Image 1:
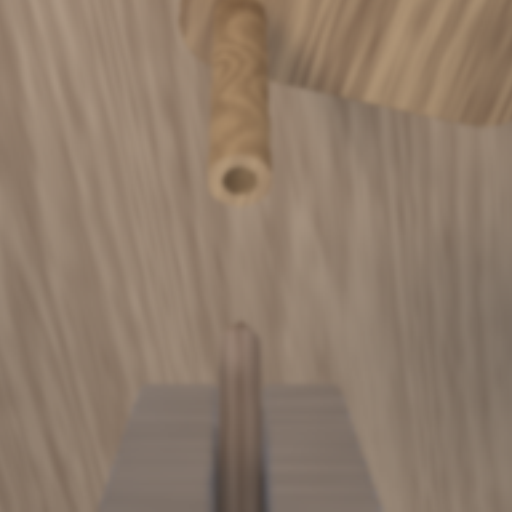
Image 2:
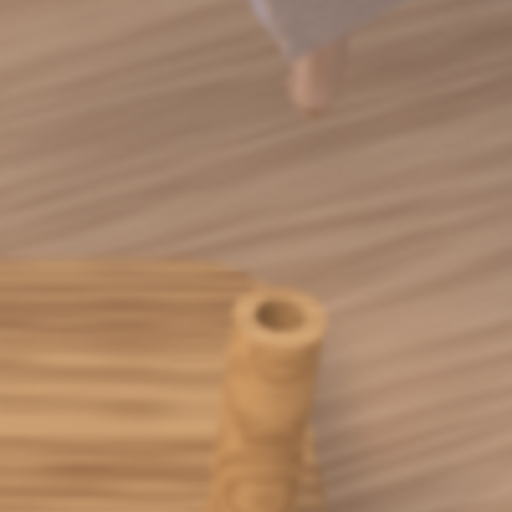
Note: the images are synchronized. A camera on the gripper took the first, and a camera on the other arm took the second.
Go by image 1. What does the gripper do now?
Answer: It's lined up and straight, so slide it straight in.
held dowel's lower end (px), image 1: (240, 323)
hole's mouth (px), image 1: (240, 181)
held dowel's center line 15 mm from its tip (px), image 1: (240, 437)
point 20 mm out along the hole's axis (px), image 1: (240, 292)
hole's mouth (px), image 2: (280, 316)
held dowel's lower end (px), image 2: (310, 117)
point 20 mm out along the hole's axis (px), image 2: (304, 156)
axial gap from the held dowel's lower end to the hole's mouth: 24.7 mm
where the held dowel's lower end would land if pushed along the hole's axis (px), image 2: (280, 315)
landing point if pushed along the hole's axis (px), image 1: (240, 181)
